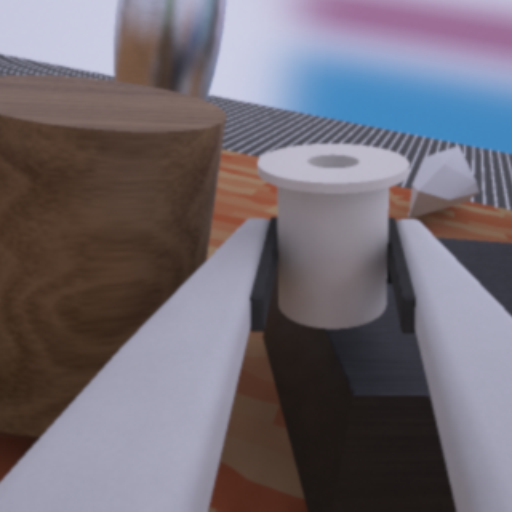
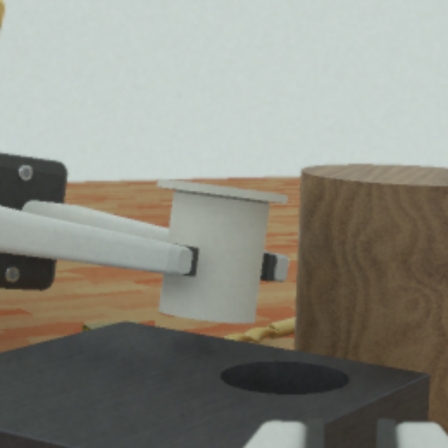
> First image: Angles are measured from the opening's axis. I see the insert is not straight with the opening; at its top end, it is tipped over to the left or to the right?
It is tipped to the left.
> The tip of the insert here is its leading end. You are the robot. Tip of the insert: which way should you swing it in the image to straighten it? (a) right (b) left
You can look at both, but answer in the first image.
b
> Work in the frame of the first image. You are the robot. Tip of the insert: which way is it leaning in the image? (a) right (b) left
a
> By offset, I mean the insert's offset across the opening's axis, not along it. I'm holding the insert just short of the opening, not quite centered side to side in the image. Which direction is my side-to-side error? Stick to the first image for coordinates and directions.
Leftward.
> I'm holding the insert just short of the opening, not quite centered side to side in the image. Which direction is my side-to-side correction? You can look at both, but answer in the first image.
Rightward.
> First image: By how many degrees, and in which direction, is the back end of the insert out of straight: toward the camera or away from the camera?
2.2°, toward the camera
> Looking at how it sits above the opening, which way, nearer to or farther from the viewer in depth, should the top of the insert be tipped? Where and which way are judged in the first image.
Away from the viewer
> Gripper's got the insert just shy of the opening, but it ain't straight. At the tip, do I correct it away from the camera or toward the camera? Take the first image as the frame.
Toward
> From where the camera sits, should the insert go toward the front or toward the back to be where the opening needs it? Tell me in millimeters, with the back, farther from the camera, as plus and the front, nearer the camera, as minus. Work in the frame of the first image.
+40.8 mm
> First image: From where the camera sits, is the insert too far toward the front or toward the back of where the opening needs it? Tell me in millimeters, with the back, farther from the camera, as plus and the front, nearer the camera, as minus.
-40.8 mm
